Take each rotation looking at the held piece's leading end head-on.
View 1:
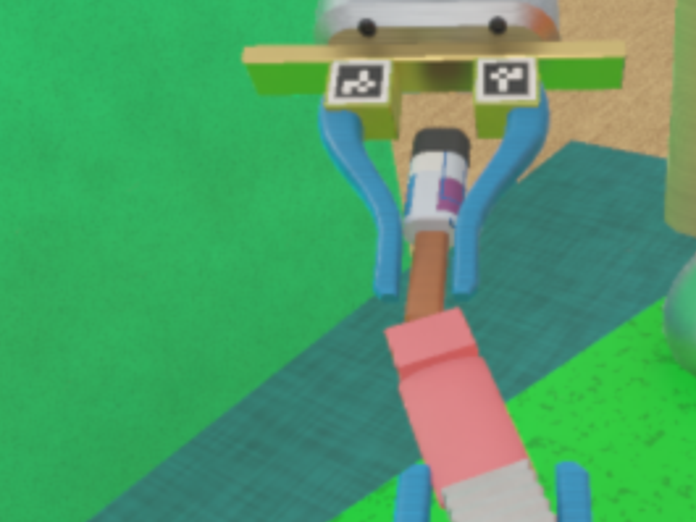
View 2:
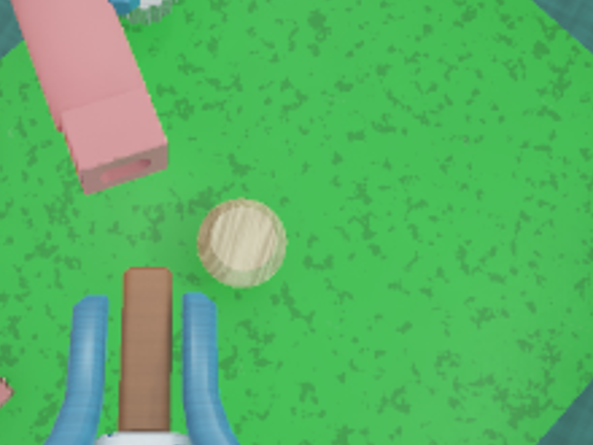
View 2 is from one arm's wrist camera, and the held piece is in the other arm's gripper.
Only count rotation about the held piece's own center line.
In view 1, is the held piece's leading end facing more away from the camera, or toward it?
Away
